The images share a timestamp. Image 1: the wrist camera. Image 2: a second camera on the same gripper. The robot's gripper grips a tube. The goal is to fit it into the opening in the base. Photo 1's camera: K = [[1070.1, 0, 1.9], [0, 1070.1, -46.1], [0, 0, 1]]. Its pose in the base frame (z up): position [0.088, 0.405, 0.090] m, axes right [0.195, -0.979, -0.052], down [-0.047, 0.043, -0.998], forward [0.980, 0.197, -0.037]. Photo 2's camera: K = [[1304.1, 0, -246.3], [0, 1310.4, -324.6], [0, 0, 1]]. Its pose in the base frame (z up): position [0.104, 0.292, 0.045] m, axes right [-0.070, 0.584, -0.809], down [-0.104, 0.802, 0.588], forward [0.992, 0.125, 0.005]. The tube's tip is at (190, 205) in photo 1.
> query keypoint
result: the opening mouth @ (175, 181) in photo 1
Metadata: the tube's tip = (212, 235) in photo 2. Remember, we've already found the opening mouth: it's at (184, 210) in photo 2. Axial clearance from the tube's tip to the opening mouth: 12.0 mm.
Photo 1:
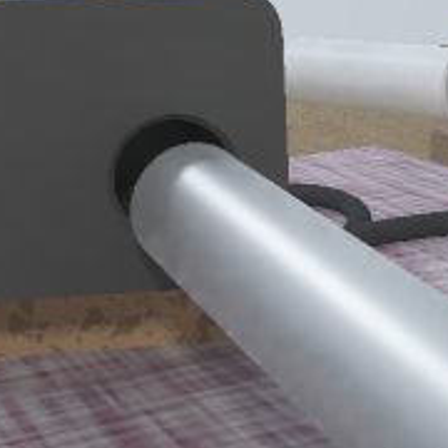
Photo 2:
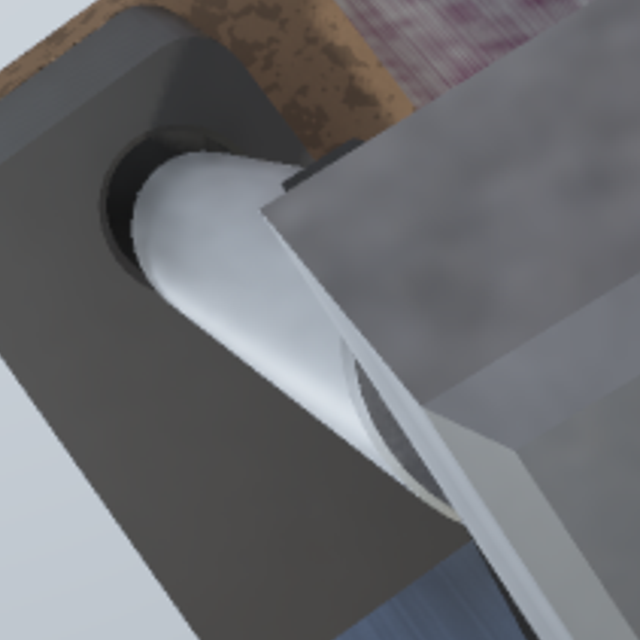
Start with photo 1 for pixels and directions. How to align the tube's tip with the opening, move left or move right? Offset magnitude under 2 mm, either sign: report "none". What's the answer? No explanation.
none
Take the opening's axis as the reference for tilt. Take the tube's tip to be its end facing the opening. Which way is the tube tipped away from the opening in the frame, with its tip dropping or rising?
rising
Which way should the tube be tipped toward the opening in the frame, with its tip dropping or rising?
dropping
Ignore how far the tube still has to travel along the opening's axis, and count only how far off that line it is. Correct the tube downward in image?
No
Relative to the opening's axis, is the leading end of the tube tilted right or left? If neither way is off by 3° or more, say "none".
Left
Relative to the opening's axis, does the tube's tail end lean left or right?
Right
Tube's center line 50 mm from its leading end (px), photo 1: (361, 345)
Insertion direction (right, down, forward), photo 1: [-0.03, -0.04, 1.00]
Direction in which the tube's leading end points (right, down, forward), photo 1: [-0.25, -0.12, 0.96]
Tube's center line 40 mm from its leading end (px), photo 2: (296, 272)
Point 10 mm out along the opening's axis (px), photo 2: (203, 234)
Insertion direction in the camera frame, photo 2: [0.07, 0.08, 0.99]
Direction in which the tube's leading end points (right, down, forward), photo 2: [0.11, 0.30, 0.95]
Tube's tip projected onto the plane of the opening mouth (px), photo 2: (189, 206)
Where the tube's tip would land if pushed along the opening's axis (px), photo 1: (176, 186)
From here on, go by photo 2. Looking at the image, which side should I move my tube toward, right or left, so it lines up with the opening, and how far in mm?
Left, 1 mm
